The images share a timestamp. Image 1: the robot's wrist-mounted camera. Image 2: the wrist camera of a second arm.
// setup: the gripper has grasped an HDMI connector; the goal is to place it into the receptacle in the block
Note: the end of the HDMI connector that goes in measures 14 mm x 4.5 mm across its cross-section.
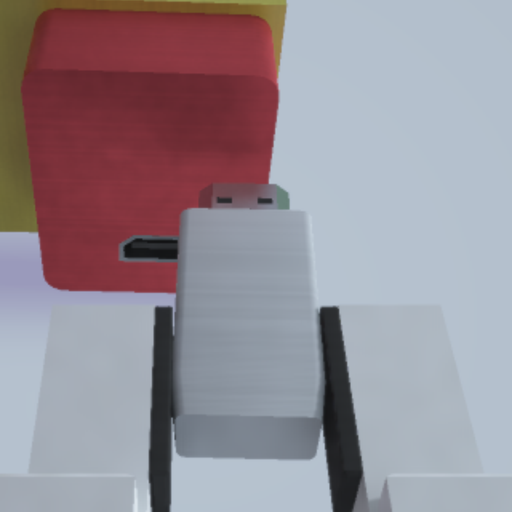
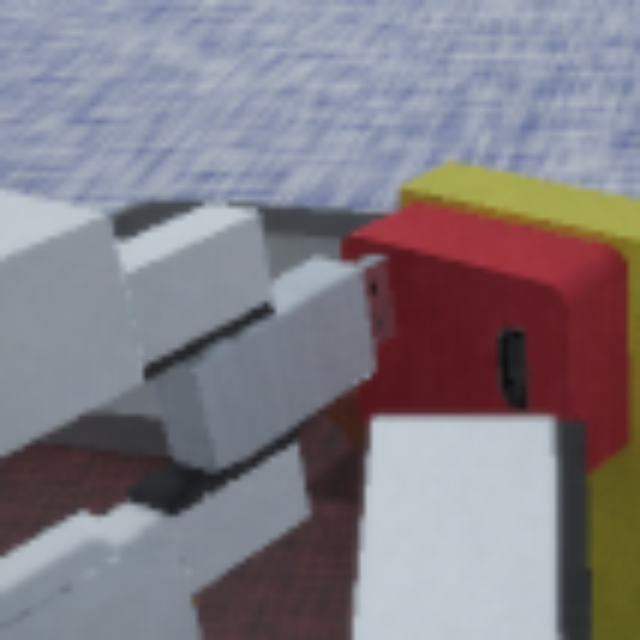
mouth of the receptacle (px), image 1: (163, 249)
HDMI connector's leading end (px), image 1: (243, 193)
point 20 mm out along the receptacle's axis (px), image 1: (161, 332)
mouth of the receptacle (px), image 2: (512, 368)
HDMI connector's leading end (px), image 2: (381, 292)
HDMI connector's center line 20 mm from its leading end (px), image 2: (300, 342)
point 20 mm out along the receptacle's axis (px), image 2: (437, 418)
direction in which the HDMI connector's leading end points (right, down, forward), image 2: [0.56, -0.46, 0.69]
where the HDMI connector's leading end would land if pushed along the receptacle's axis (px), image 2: (412, 275)
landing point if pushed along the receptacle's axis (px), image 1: (241, 161)
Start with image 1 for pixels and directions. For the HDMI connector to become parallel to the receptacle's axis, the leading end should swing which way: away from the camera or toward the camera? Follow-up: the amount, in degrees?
1° away
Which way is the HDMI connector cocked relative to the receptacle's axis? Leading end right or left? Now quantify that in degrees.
2° right
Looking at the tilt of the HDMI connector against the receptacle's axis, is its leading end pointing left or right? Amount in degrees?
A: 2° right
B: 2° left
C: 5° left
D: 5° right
A
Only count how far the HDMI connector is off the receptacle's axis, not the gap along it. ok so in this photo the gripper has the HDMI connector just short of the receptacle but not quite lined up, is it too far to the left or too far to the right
too far to the right
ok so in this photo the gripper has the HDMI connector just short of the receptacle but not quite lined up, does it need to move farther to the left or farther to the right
farther to the left
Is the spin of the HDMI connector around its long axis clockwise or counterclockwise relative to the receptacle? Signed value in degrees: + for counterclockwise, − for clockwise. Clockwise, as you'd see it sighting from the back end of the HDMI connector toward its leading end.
2
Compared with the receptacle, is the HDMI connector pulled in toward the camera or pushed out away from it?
Pulled in
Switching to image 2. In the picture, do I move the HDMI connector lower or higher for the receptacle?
Move it lower in the picture.
